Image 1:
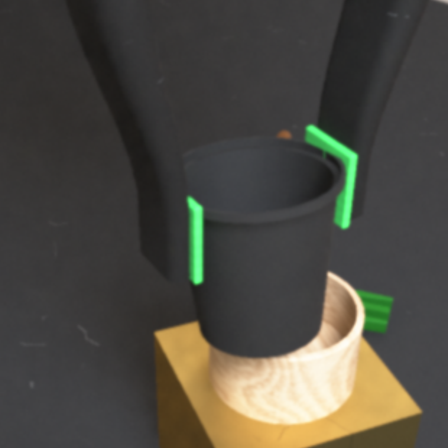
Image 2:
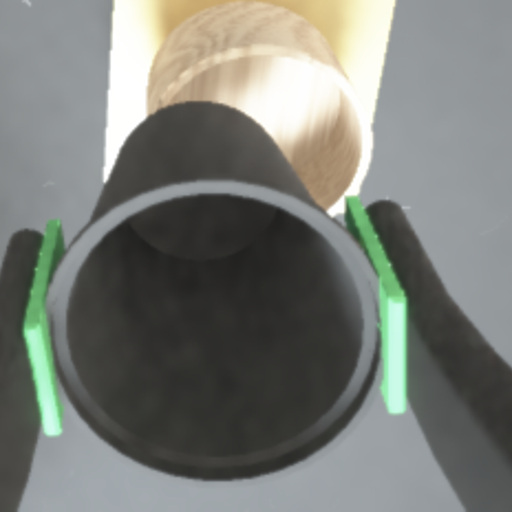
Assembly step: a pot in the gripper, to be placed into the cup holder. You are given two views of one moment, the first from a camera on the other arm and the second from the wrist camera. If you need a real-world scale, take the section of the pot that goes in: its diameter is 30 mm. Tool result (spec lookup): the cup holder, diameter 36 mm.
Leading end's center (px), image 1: x=260, y=321
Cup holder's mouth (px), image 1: x=286, y=307
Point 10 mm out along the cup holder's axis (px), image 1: x=288, y=275
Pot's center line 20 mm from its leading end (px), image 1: x=257, y=250
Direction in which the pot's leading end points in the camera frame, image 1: [0.08, 0.85, 0.52]
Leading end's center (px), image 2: x=198, y=183
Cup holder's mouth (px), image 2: x=257, y=150
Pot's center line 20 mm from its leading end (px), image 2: x=205, y=247
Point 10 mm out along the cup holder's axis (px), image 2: x=266, y=183
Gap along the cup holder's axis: 2.7 mm
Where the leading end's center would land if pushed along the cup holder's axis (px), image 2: x=197, y=174
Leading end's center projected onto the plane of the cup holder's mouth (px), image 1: x=259, y=330
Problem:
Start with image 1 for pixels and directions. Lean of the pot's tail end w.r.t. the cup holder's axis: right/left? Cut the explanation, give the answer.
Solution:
Left
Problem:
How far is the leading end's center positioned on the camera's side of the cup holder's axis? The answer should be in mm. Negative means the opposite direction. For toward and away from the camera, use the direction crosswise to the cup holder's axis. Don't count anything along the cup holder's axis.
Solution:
9.6
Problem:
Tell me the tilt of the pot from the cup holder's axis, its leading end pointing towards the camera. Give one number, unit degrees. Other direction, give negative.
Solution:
5.9
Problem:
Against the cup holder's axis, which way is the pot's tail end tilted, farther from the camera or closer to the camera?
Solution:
Farther
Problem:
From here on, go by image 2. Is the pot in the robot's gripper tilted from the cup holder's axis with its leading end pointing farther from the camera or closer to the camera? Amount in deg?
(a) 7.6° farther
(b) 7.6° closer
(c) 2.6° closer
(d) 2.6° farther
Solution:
a
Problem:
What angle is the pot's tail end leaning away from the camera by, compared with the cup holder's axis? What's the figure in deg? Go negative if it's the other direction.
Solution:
-7.6
